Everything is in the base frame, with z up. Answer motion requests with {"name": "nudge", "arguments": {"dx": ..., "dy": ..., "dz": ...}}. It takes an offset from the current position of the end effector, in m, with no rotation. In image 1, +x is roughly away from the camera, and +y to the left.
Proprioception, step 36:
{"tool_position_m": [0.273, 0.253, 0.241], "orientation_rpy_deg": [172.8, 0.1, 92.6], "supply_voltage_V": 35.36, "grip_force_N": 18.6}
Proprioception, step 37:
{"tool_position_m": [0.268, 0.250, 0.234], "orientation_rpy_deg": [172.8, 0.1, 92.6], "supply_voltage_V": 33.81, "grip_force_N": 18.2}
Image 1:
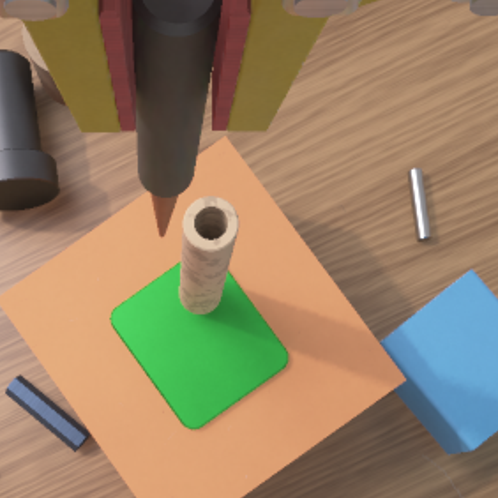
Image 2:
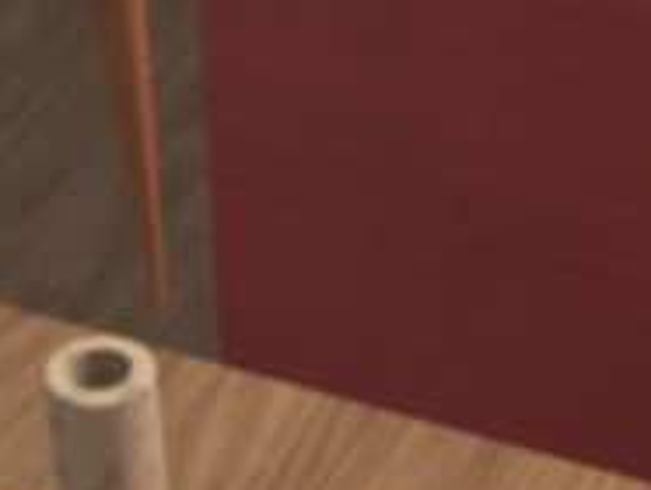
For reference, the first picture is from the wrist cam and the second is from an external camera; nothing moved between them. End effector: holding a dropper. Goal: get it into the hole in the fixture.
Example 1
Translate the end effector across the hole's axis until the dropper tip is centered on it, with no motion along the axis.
{"name": "nudge", "arguments": {"dx": 0.004, "dy": -0.012, "dz": 0.000}}

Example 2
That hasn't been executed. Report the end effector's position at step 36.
[0.273, 0.253, 0.241]
